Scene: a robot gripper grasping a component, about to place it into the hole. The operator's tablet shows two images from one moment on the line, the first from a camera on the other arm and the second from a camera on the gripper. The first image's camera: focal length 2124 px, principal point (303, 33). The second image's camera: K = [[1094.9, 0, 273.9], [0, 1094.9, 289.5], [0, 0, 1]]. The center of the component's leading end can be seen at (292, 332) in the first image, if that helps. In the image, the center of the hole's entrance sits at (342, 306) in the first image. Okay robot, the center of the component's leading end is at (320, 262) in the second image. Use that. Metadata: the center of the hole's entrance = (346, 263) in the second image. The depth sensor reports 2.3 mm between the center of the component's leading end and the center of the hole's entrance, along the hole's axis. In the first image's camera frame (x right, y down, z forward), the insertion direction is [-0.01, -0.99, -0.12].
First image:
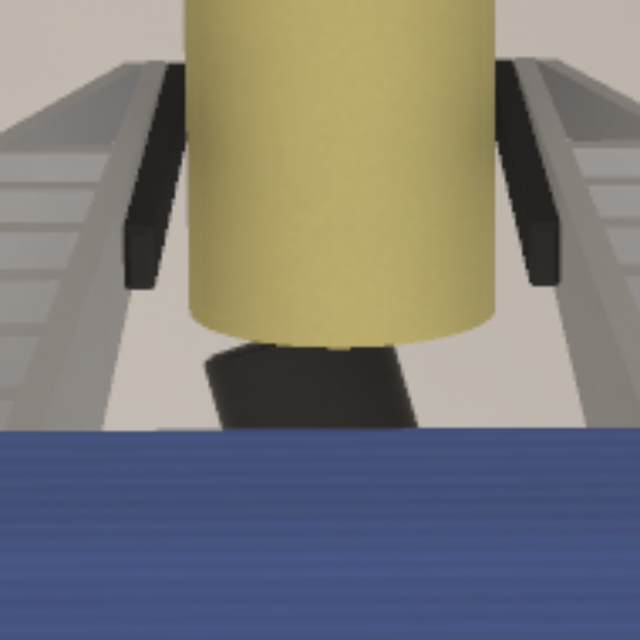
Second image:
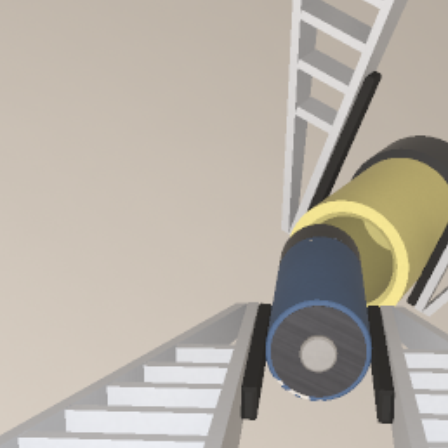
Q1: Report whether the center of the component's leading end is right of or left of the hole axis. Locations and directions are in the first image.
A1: Left
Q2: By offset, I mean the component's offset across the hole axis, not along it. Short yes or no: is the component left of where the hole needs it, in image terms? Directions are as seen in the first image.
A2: Yes
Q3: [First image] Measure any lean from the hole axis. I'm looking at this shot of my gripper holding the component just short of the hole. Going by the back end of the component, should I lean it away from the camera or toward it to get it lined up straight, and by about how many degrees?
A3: Away from the camera, 13°
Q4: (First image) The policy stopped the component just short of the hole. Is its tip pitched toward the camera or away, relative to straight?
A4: Its tip is pitched away from the camera.
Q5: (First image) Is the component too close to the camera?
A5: No.
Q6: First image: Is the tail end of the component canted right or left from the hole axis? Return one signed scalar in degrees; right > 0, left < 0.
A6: 16
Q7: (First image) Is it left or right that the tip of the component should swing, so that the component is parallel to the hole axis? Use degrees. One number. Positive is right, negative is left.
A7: 16
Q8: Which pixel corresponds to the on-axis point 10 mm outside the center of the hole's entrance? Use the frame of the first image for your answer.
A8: (343, 435)
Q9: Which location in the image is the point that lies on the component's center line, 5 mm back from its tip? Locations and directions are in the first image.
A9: (310, 396)
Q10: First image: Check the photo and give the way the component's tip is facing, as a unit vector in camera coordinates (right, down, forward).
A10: [-0.28, -0.95, 0.10]
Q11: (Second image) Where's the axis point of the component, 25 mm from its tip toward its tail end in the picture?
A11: (319, 301)
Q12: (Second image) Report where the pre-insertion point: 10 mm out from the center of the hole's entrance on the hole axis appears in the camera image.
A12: (327, 280)
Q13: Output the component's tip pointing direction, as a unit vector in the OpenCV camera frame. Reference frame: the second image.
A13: [0.05, -0.26, 0.96]
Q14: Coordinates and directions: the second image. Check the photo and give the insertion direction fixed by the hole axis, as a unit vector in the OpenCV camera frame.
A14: [0.38, -0.32, 0.87]
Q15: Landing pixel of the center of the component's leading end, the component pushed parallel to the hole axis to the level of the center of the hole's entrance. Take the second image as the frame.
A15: (324, 258)
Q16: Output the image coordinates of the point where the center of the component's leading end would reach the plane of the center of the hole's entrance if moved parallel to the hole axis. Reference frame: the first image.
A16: (291, 302)
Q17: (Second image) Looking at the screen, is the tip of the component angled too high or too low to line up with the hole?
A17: Too low
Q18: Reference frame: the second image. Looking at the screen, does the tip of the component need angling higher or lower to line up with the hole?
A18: Higher
